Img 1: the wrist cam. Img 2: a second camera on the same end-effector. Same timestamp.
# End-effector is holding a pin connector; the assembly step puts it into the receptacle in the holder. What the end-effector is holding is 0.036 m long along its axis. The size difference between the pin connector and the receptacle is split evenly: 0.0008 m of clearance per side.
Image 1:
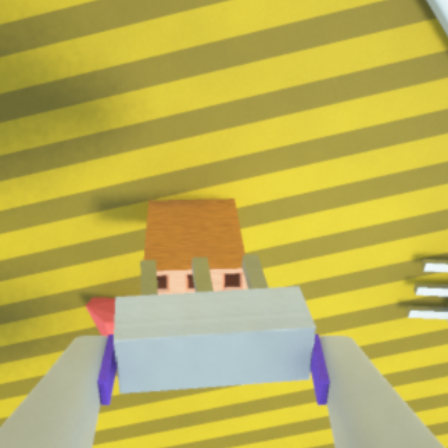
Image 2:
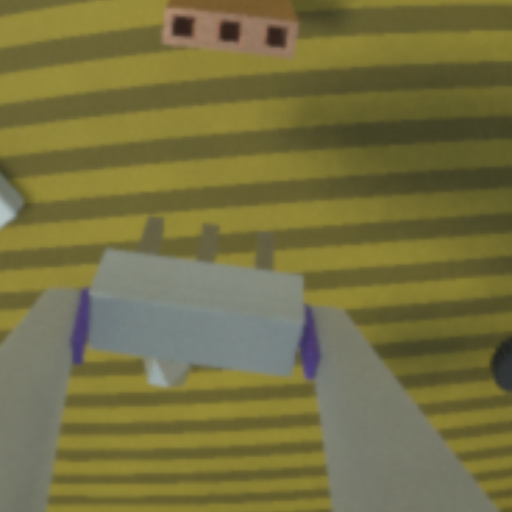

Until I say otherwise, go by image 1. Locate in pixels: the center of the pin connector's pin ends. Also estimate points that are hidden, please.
(199, 263)
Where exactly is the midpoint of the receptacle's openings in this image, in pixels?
(195, 282)
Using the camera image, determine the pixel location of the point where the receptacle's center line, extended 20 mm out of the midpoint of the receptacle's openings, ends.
(197, 319)
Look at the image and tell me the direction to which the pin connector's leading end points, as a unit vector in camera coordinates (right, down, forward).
[-0.11, -0.56, 0.82]
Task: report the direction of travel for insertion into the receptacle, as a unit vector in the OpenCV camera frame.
[-0.05, -0.56, 0.83]
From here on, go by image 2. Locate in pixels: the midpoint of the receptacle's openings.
(230, 32)
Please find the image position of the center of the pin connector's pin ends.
(210, 231)
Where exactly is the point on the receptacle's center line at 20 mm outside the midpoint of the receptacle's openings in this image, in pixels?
(229, 54)
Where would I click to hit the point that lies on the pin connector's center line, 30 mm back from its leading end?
(196, 317)
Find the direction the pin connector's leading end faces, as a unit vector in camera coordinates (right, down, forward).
[0.11, -0.55, 0.83]
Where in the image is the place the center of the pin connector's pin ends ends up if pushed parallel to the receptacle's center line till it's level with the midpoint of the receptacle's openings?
(216, 148)
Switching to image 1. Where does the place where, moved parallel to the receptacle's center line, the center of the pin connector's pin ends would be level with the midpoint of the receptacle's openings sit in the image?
(194, 188)
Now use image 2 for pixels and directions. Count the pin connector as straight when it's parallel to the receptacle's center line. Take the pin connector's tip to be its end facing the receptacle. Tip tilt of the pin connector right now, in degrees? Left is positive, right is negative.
-3°
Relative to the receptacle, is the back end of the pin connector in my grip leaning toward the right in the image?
No
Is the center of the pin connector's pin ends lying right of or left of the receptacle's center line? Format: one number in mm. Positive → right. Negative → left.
-2.2
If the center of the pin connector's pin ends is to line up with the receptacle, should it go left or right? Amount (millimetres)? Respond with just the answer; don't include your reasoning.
right, 2.2 mm
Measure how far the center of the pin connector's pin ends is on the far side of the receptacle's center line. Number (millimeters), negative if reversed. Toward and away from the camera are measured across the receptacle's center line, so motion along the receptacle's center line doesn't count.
+33.0
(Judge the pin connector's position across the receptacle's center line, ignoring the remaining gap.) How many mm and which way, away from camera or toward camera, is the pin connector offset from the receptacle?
33.0 mm away from the camera.
